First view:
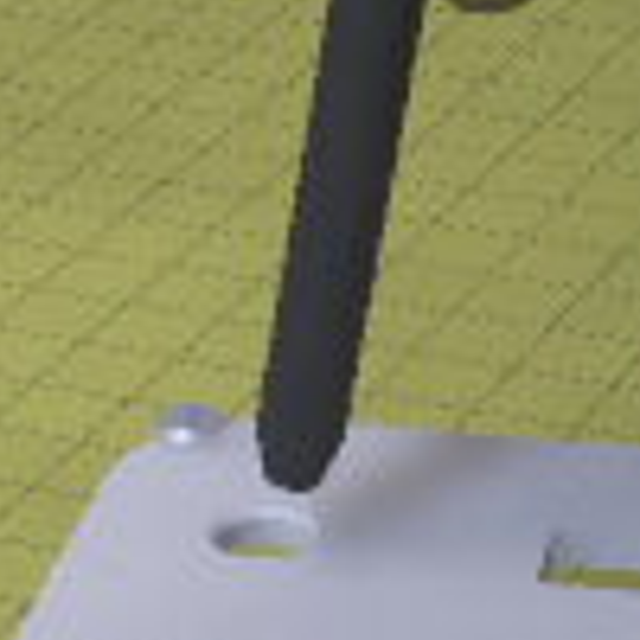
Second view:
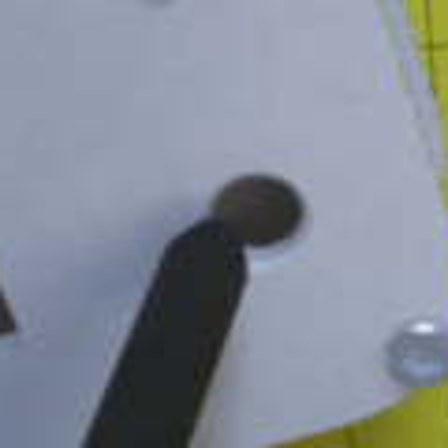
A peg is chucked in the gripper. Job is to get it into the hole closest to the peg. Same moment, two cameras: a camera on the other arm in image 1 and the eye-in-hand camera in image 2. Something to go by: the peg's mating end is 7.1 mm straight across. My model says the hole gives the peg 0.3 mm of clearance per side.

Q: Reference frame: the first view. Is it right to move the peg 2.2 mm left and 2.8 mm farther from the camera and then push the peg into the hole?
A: No. Tilt the peg's tail end 9 degrees left and 4 degrees farther from the camera, pivoting on its leading end. Then make that move, and guide it straight in.
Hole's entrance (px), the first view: (263, 532)
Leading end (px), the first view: (291, 477)
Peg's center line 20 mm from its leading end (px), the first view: (333, 248)
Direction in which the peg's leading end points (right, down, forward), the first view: [-0.13, 0.84, 0.53]
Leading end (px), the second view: (214, 243)
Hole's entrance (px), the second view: (256, 223)
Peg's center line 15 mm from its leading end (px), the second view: (178, 337)
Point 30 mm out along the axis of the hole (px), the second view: (256, 408)
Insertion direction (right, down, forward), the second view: [0.06, -0.53, 0.85]
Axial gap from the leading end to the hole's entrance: 6.1 mm
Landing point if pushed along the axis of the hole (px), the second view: (216, 209)
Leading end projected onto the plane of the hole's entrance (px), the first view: (292, 547)

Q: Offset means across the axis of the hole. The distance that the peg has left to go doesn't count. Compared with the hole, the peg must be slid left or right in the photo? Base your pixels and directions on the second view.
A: Right

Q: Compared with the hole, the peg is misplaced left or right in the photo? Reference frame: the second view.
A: Left
